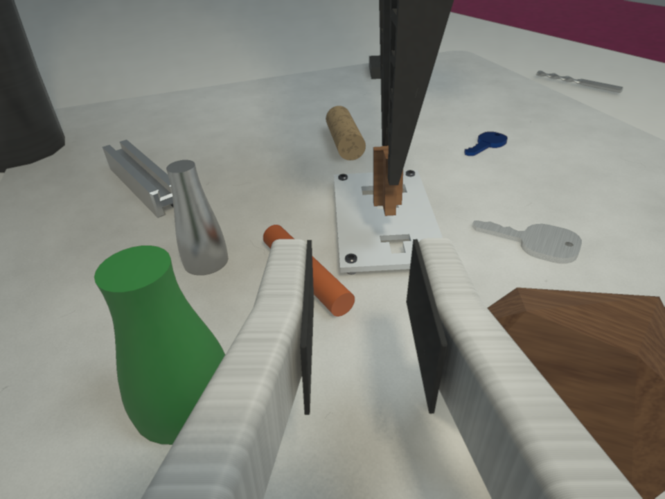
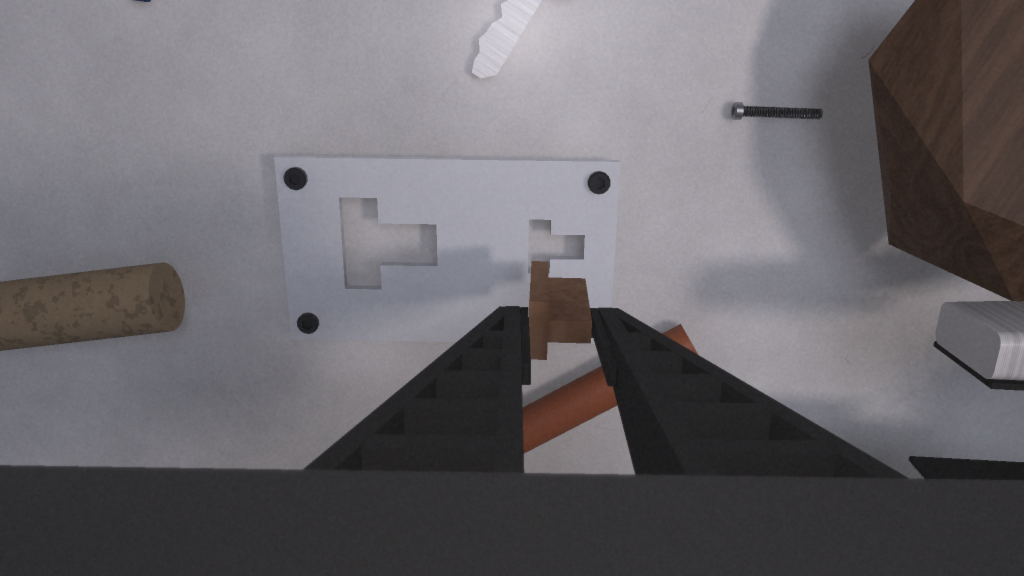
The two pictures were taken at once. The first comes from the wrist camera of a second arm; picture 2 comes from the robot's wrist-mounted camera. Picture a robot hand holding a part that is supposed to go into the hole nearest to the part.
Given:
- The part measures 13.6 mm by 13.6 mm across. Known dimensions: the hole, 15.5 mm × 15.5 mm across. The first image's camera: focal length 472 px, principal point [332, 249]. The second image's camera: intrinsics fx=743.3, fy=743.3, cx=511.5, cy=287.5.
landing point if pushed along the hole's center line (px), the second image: [554, 262]
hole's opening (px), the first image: [396, 243]
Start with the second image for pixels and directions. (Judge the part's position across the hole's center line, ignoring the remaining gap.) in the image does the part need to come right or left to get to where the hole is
right
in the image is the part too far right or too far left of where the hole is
too far left
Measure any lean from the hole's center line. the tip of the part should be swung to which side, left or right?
left
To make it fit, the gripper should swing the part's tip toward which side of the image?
Left
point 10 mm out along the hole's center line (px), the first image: [397, 227]
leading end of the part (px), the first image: [388, 208]
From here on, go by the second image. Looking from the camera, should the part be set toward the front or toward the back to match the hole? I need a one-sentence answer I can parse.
It should be set toward the front.
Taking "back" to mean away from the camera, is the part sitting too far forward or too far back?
too far back
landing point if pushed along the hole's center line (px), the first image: [387, 243]
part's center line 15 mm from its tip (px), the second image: [558, 308]
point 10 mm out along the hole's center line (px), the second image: [558, 257]
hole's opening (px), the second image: [556, 247]
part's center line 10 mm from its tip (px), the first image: [389, 189]
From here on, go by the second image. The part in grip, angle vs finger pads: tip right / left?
right
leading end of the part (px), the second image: [557, 287]
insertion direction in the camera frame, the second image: [0.01, -0.33, 0.94]
